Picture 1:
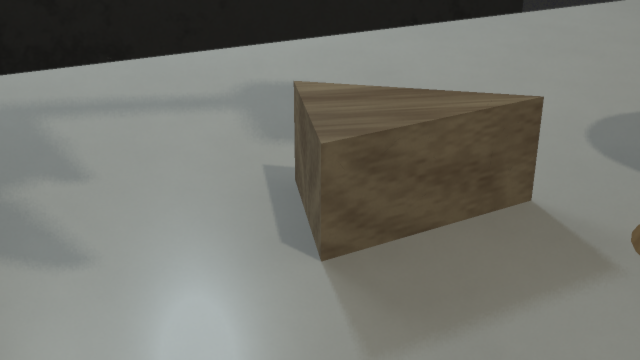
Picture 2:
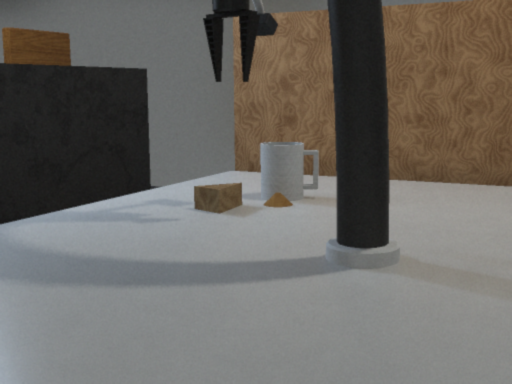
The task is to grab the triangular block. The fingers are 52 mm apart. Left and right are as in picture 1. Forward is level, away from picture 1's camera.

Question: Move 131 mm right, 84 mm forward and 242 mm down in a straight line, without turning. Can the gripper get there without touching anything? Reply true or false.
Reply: false
